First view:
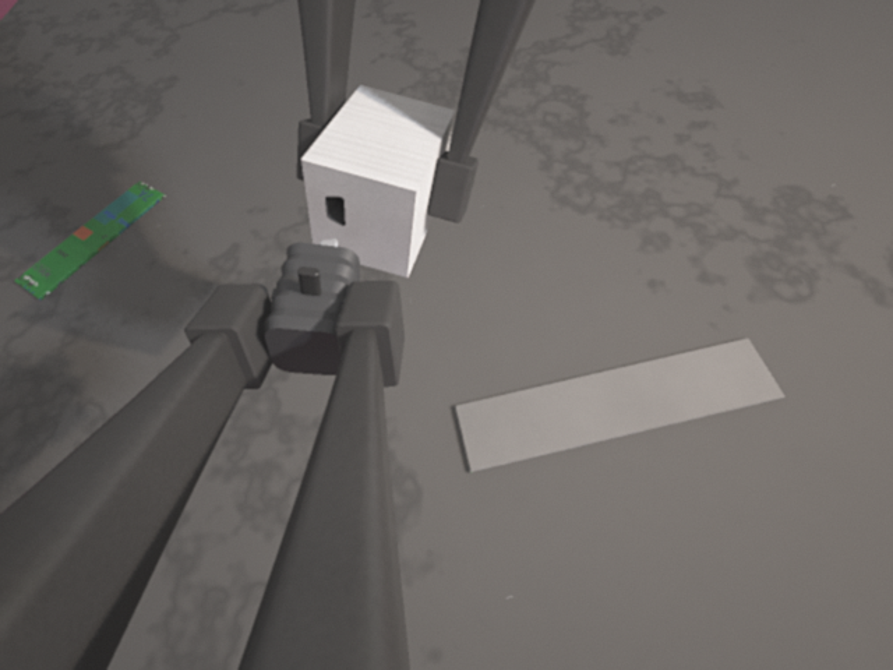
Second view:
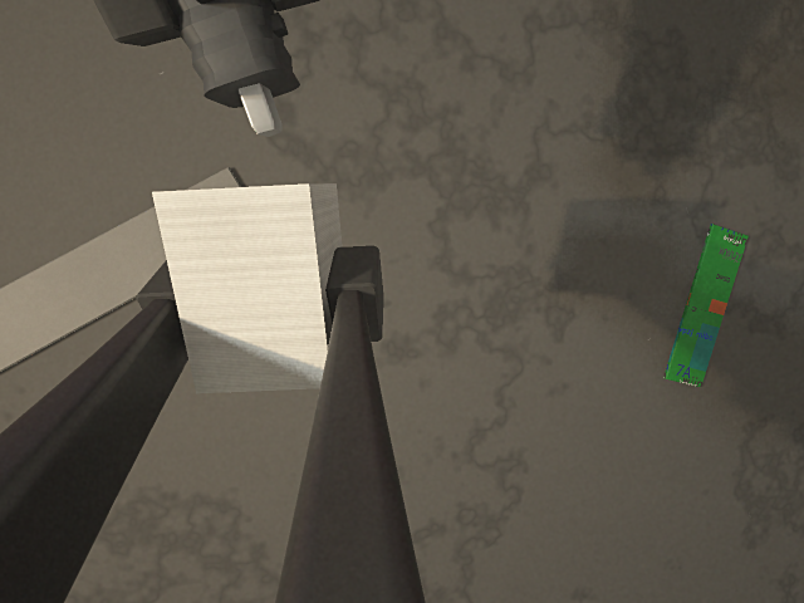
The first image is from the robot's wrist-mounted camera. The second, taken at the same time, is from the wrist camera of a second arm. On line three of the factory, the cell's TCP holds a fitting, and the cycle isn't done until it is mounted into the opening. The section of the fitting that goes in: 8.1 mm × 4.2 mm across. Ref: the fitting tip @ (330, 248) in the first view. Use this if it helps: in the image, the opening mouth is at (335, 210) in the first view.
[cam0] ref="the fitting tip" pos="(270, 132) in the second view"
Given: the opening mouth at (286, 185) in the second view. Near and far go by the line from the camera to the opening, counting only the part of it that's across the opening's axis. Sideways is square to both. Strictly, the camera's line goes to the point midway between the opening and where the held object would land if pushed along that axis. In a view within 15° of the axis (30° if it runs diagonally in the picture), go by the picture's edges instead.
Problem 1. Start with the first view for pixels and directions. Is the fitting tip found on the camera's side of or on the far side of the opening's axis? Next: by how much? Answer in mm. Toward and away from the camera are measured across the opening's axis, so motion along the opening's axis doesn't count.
Far side, 1.6 mm
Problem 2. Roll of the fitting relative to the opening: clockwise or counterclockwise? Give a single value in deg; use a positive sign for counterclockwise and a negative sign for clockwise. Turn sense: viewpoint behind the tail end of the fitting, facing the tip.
-1
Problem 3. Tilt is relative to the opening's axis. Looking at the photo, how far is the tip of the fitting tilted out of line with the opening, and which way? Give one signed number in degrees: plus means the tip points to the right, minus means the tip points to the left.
-12°
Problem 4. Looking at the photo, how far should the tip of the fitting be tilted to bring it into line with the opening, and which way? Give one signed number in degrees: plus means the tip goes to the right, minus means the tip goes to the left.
12°
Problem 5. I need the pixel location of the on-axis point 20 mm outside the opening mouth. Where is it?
(300, 265)
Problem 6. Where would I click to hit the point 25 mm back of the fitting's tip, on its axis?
(311, 333)
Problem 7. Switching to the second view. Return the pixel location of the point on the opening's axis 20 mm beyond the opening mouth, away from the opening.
(271, 71)
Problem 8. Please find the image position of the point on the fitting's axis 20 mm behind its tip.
(230, 19)
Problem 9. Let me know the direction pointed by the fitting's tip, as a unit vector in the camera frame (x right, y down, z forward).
[0.28, 0.92, 0.28]
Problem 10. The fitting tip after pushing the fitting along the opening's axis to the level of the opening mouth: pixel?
(277, 186)
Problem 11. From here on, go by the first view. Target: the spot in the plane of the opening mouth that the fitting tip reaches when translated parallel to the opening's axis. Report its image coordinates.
(345, 222)
